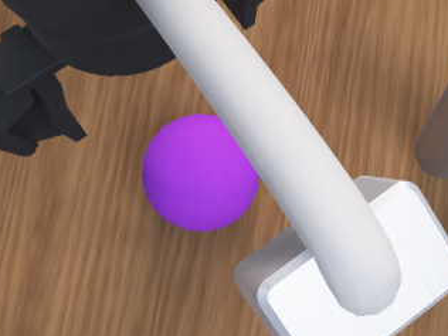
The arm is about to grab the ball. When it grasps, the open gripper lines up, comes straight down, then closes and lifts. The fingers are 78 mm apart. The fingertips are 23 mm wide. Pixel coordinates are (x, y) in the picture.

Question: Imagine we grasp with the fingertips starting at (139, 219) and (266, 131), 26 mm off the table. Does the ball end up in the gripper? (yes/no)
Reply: yes
